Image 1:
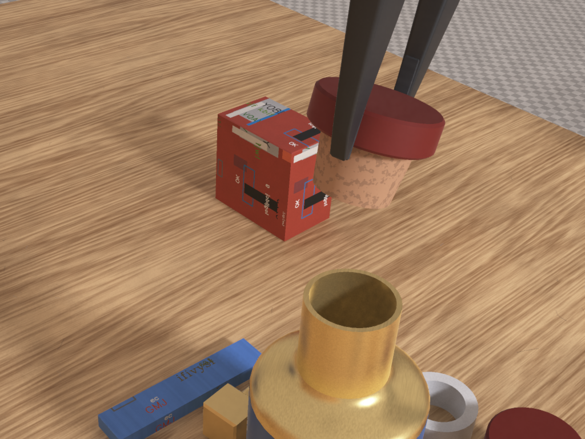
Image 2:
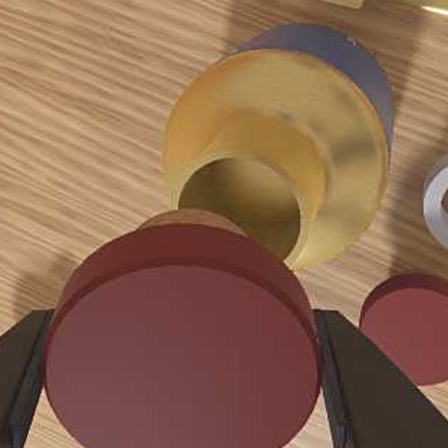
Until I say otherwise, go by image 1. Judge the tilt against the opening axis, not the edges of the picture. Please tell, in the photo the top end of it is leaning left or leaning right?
right
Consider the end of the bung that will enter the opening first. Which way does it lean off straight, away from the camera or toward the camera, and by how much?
Toward the camera, 12.3°
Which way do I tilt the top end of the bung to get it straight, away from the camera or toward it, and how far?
Toward the camera, 12.3 degrees
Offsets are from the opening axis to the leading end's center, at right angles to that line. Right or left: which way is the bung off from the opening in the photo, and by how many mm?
Left, 5.5 mm
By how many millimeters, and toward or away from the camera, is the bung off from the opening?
2.1 mm away from the camera.
